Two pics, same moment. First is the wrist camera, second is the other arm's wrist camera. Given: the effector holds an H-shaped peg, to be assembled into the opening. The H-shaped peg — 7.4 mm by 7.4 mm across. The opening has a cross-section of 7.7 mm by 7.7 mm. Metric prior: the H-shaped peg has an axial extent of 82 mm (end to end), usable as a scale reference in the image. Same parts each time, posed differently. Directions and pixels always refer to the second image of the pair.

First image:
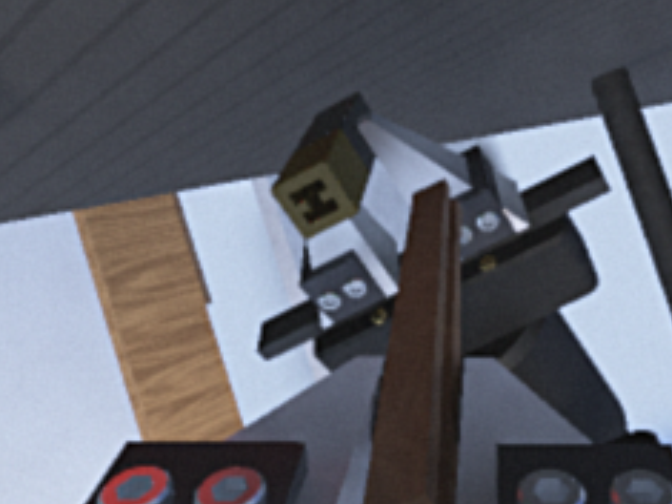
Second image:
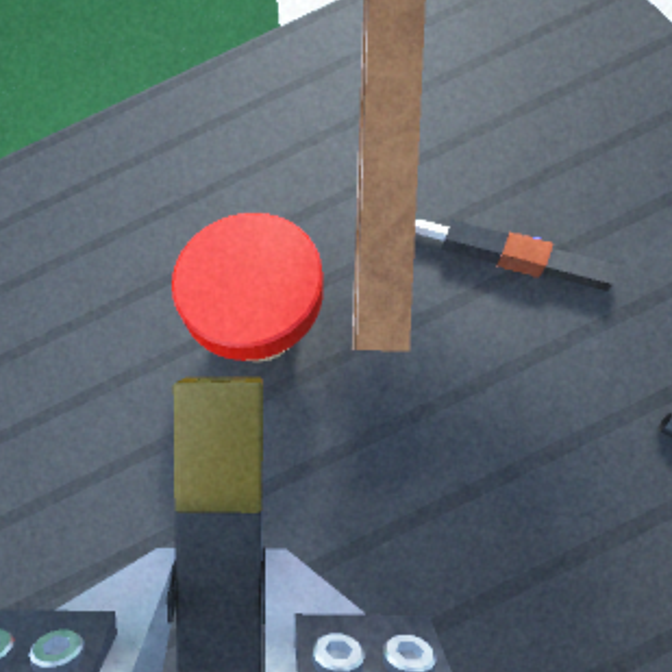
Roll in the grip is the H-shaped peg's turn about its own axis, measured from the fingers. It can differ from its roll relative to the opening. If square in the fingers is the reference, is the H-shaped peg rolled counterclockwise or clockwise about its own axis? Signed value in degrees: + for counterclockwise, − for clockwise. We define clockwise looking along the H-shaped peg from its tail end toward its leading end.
26
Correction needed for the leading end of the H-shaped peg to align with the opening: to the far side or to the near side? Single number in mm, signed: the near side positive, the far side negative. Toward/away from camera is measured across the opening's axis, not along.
-9.1
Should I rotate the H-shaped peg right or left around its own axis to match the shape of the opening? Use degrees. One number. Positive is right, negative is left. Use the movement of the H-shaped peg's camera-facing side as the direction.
3
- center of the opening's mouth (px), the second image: (221, 379)
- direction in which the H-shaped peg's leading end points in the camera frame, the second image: [-0.01, 0.99, 0.13]

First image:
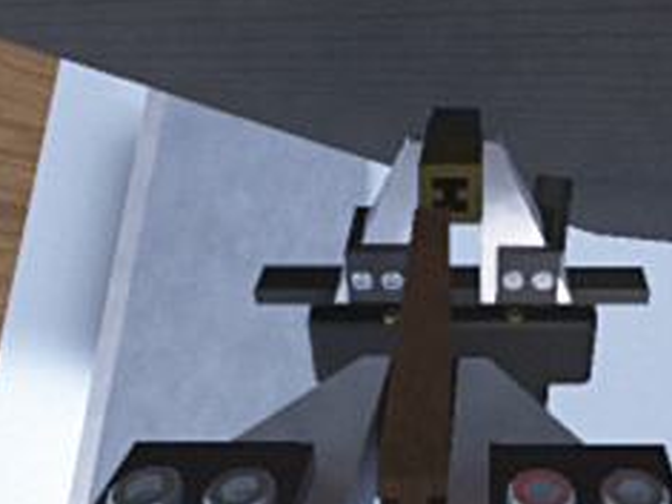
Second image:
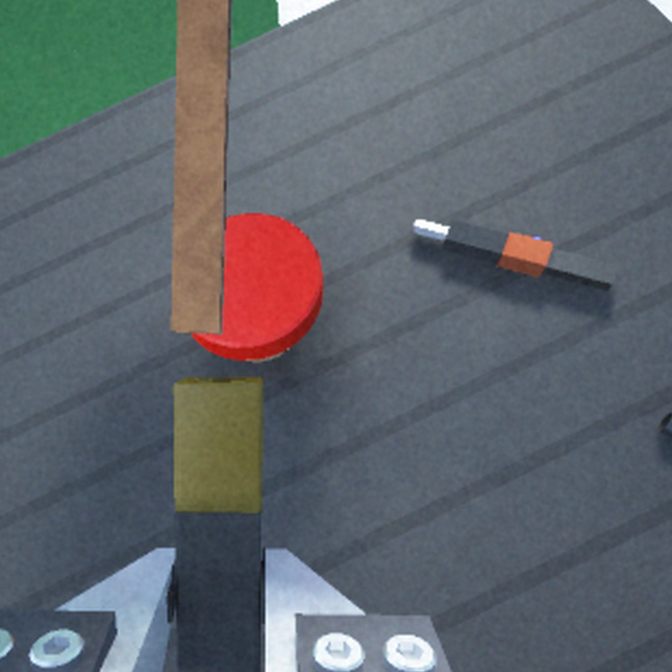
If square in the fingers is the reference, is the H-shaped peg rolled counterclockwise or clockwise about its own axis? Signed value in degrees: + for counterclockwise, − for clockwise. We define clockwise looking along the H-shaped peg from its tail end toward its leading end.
0
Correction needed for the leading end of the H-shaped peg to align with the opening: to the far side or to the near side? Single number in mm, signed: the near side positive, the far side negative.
-3.2
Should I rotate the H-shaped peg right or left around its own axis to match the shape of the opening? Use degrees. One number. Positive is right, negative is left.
0
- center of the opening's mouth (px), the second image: (221, 379)
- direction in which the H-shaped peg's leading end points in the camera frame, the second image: [-0.04, 1.00, 0.09]

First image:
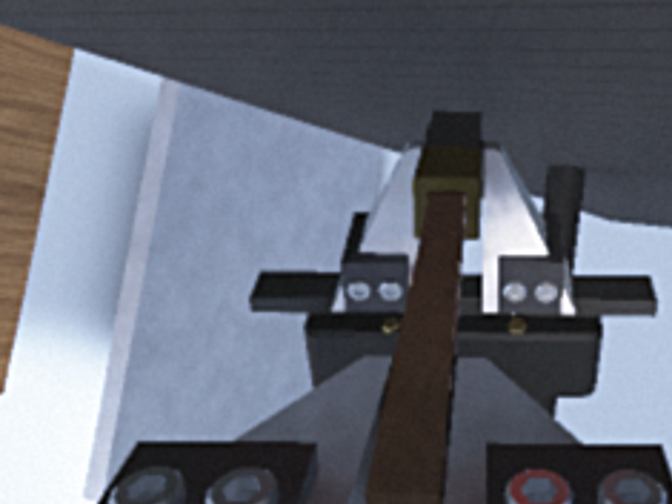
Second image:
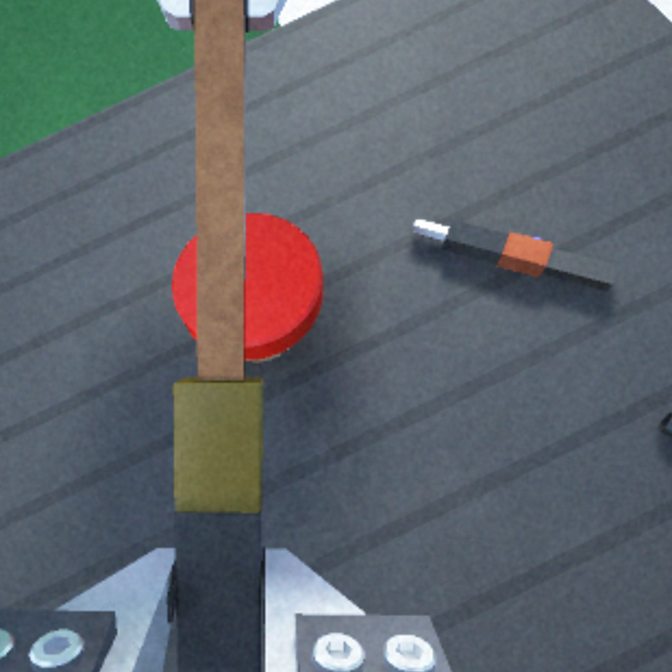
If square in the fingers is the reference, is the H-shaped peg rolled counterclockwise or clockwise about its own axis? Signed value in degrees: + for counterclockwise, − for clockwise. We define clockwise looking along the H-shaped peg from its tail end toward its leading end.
0
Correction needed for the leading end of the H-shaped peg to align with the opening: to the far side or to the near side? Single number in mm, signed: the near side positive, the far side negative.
-0.1
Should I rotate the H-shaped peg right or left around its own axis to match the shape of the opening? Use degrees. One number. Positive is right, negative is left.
0
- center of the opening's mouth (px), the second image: (221, 379)
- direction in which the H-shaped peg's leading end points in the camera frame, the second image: [-0.01, 0.99, 0.13]

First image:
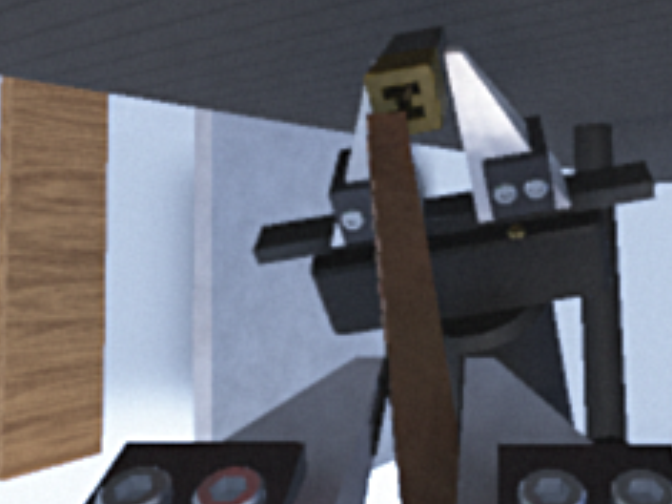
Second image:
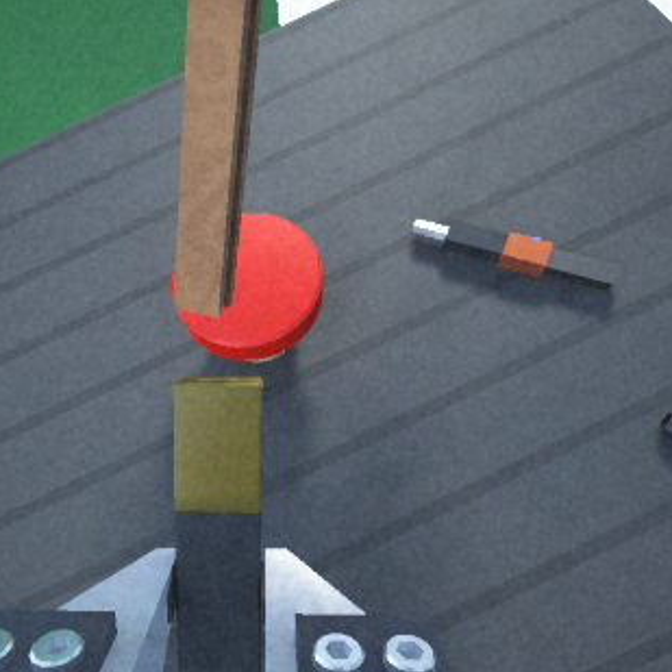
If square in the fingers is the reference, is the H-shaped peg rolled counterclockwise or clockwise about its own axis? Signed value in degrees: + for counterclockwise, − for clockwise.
-5
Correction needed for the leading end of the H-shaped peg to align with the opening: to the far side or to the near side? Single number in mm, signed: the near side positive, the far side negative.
-1.3
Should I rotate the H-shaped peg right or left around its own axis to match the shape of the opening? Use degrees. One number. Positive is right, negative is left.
14
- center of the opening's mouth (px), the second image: (221, 379)
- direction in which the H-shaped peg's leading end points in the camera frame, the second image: [-0.12, 0.87, 0.49]
